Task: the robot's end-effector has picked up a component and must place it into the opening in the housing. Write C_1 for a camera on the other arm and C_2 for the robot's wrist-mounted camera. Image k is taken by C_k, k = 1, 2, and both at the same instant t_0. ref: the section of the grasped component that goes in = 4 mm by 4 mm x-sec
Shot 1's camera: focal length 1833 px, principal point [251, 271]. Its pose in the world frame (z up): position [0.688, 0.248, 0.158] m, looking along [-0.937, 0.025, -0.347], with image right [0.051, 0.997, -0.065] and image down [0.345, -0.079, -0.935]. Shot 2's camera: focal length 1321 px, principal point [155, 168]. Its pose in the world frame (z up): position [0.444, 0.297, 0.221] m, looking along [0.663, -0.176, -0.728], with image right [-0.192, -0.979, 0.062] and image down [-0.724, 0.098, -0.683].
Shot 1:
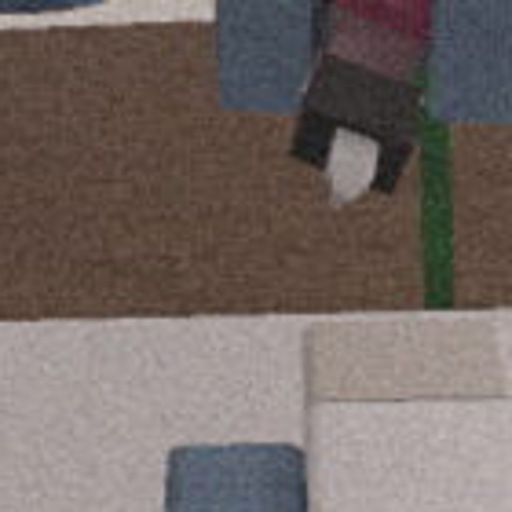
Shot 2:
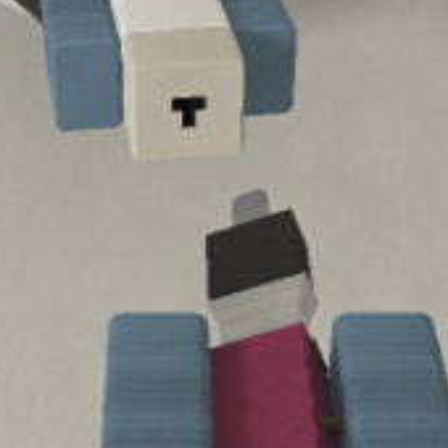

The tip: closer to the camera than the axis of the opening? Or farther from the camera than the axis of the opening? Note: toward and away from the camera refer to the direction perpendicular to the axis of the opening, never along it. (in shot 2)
Closer
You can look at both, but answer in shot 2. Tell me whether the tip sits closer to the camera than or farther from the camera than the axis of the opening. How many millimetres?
Closer, 1.3 mm
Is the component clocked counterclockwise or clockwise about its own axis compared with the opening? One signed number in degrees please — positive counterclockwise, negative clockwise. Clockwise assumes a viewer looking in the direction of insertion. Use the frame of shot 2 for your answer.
21
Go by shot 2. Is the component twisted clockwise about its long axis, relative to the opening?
No
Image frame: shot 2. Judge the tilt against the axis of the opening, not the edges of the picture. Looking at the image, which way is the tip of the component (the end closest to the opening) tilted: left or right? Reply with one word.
right
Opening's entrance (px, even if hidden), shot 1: [400, 397]
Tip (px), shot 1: [340, 202]
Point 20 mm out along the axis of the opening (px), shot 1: [384, 249]
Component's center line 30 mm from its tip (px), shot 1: [373, 41]
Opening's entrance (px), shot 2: [189, 112]
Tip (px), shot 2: [252, 196]
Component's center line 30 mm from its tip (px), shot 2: [268, 375]
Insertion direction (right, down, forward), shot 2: [-0.14, -0.54, 0.83]
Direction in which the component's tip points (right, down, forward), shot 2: [0.01, -0.55, 0.83]
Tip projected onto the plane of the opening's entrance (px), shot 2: [216, 94]
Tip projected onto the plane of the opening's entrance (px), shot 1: [353, 372]
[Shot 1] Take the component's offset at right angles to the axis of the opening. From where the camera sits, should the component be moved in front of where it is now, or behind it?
behind
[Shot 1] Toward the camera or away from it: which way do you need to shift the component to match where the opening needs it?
Away
